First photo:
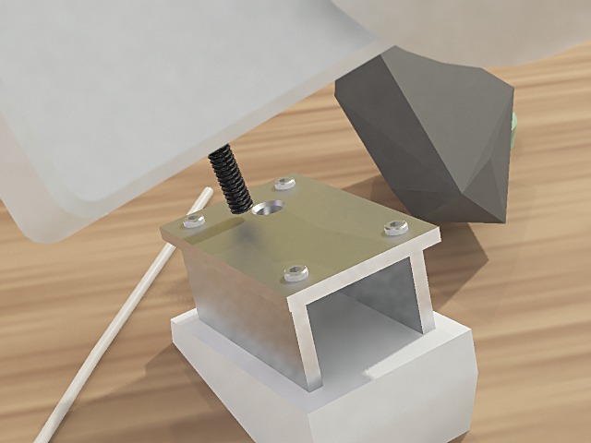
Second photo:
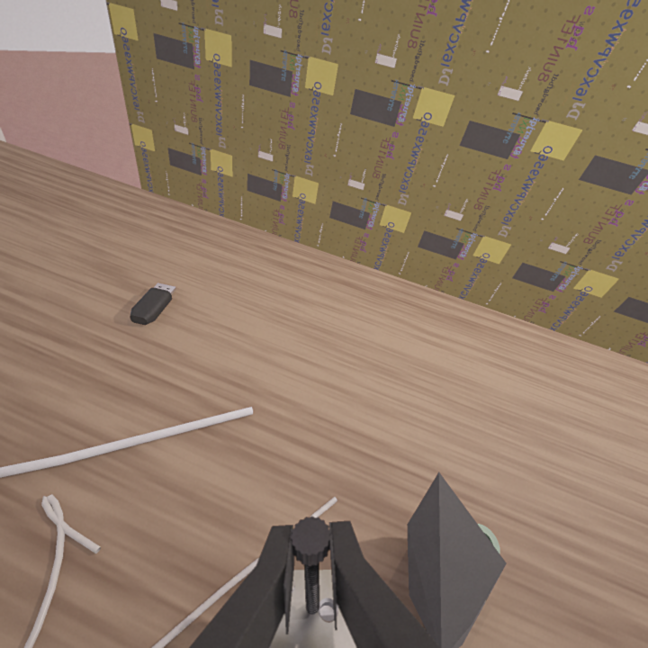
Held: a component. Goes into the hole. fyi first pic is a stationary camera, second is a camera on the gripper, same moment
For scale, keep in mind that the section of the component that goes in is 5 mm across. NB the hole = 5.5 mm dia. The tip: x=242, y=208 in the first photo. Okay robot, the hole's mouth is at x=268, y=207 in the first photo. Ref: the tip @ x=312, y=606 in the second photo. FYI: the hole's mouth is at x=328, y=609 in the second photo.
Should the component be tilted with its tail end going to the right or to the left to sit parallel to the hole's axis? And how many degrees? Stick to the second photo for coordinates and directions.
right, 9°
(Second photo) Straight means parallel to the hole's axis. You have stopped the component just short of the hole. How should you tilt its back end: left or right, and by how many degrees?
Right, 9°
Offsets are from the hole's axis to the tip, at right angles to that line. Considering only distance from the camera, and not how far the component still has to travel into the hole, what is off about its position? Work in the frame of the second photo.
It is too close to the camera
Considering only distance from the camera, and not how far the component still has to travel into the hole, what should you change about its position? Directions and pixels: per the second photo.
Move it farther from the camera
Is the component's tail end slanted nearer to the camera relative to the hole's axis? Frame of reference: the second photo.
yes
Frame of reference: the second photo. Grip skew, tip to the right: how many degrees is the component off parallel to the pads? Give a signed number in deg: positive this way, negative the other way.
-1
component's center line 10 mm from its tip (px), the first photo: x=224, y=165
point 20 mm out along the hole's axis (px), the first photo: x=247, y=114
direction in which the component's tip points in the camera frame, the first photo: [0.33, 0.84, 0.43]
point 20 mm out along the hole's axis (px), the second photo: x=338, y=572
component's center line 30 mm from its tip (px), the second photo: x=311, y=546
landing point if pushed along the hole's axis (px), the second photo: x=312, y=609
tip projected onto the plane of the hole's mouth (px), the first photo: x=244, y=217
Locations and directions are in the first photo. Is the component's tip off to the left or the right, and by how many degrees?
The right, 8°
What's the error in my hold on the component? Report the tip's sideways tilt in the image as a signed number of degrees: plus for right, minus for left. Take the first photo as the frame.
8°
